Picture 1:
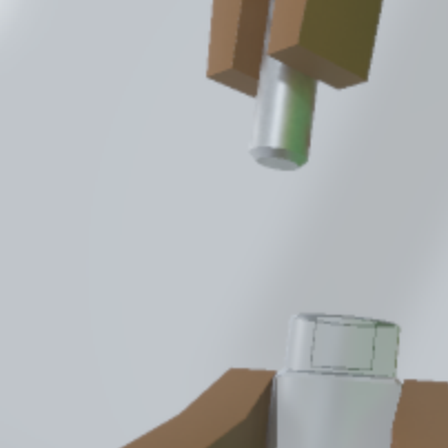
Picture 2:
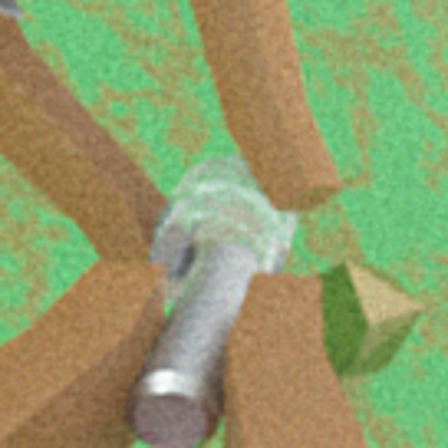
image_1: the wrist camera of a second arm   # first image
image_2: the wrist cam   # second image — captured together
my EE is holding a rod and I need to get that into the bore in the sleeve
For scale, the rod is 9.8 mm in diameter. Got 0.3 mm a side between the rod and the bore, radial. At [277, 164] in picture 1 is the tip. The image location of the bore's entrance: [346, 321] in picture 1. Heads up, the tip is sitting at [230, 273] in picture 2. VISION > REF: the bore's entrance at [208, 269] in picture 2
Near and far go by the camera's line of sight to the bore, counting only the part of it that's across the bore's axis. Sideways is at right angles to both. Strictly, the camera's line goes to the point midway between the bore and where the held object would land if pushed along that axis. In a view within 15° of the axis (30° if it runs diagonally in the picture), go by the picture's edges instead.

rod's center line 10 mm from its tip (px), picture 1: [285, 109]
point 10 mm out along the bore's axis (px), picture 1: [352, 264]
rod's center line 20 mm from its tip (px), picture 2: [199, 351]
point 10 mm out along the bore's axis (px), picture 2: [194, 299]
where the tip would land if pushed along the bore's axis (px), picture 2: [261, 200]
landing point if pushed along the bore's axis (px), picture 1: [258, 312]

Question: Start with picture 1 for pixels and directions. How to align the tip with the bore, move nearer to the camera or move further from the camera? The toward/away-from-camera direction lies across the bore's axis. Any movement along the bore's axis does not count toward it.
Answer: further

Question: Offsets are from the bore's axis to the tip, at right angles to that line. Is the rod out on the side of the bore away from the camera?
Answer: No

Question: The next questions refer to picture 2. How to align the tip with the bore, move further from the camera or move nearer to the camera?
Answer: further
